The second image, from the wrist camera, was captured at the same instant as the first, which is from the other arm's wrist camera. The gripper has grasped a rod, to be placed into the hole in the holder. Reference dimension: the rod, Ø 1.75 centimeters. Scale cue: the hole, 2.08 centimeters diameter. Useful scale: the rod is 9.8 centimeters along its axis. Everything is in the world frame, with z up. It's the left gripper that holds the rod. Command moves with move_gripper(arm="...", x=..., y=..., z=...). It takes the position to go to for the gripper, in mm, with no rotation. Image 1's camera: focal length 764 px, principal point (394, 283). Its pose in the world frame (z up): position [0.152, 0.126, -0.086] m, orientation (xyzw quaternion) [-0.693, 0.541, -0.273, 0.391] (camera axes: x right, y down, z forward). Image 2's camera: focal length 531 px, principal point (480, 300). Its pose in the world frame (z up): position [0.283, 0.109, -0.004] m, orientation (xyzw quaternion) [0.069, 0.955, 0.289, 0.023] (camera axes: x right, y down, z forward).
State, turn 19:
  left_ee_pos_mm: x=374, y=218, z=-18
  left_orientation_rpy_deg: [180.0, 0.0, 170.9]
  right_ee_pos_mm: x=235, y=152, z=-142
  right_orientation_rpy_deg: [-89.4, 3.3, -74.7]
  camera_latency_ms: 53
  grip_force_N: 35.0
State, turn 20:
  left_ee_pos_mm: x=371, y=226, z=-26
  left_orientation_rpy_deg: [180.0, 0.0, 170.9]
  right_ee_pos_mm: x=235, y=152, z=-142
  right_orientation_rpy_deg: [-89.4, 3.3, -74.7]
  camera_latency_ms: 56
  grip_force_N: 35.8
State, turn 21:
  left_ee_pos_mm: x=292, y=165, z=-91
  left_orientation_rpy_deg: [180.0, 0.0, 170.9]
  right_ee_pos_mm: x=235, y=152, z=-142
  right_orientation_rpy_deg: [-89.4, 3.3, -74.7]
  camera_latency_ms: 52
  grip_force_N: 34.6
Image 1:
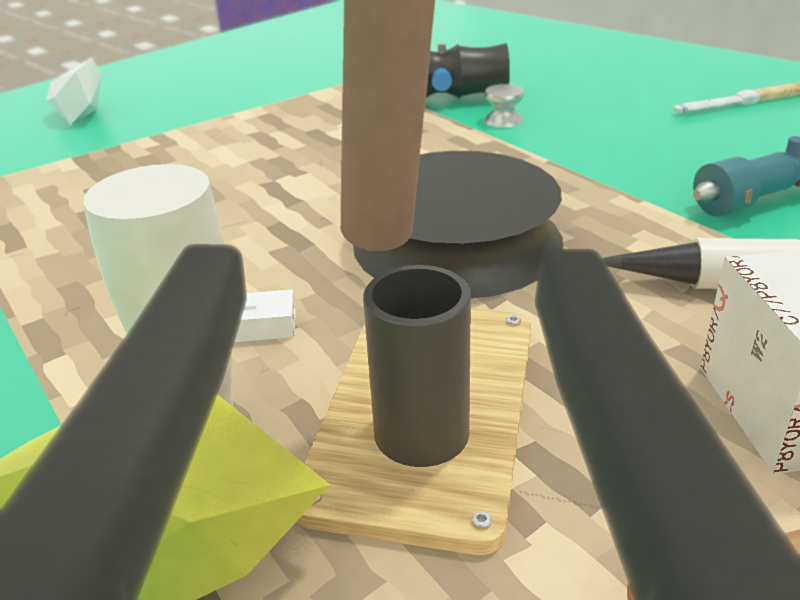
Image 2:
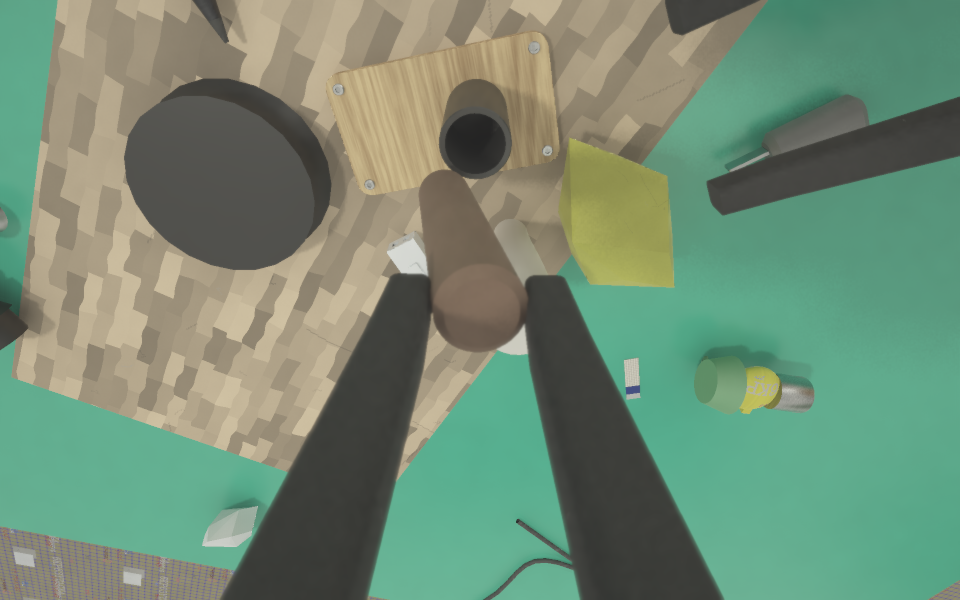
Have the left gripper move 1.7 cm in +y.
move_gripper(arm="left", x=292, y=182, z=-91)
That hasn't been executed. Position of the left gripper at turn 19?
x=374, y=218, z=-18
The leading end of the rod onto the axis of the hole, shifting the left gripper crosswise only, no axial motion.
move_gripper(arm="left", x=279, y=152, z=-91)
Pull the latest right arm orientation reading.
[-89.4, 3.3, -74.7]
